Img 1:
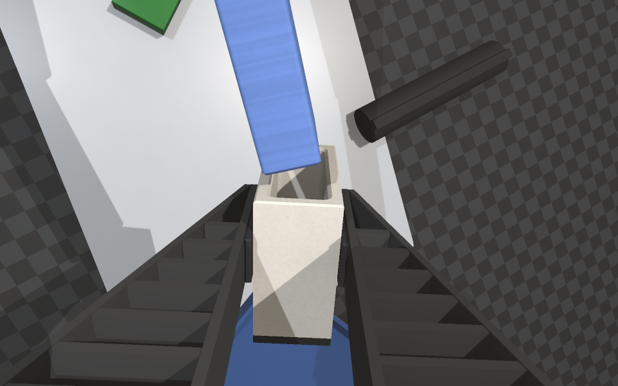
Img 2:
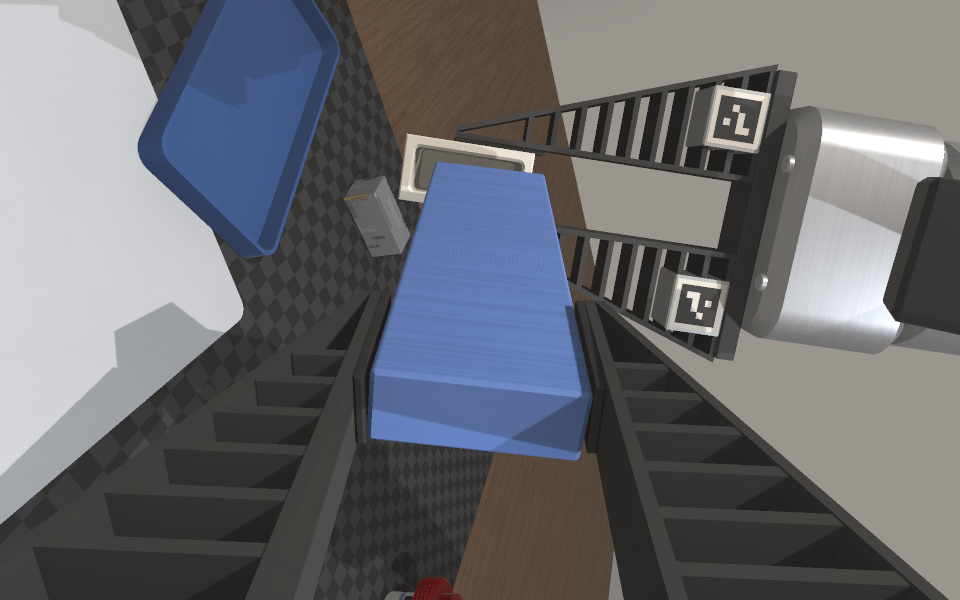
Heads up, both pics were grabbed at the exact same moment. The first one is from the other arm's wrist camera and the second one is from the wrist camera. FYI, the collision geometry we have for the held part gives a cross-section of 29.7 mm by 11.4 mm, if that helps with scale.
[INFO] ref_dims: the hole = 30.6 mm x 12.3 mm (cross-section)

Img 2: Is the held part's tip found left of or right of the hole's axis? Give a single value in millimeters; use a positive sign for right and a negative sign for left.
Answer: 6

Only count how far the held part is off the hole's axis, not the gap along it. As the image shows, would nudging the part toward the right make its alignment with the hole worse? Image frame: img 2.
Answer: Yes

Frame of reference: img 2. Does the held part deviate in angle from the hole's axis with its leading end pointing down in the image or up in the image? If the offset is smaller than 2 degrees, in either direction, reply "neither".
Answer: up

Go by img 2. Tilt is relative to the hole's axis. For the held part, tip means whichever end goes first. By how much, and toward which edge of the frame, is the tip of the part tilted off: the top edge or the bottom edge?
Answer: 14.9° toward the top edge

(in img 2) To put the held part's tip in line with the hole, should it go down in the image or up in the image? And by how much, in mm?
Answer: 3 mm up

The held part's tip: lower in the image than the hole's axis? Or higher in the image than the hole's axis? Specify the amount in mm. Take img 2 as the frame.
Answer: 3 mm lower

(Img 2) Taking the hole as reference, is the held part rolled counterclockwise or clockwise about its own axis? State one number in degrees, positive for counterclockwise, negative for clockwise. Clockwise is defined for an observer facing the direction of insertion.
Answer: 2.0

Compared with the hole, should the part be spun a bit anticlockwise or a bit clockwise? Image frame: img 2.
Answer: clockwise

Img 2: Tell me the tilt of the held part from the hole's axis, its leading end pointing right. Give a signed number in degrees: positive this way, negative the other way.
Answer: 2.3

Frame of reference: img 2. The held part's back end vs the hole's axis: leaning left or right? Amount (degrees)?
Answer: 2.3 degrees left

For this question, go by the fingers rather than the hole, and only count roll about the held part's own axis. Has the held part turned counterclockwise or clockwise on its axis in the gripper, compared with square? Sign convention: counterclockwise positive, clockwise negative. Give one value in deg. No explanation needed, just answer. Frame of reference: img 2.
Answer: -4.5
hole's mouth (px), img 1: (300, 168)
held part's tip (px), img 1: (292, 145)
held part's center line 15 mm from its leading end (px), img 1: (276, 77)
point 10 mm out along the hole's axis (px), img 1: (302, 128)
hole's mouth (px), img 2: (466, 176)
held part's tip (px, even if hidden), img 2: (487, 187)
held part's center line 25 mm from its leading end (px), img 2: (486, 217)
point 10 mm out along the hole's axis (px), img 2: (466, 176)
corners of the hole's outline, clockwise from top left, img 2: (415, 146), (523, 162), (516, 206), (410, 190)
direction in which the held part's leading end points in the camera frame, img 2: [0.02, -0.43, 0.90]
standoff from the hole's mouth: 8 mm
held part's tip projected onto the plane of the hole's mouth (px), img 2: (486, 186)
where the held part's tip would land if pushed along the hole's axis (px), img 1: (291, 179)

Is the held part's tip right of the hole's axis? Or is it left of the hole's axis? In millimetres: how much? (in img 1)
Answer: 2 mm left

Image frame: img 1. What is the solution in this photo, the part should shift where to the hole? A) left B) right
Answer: B
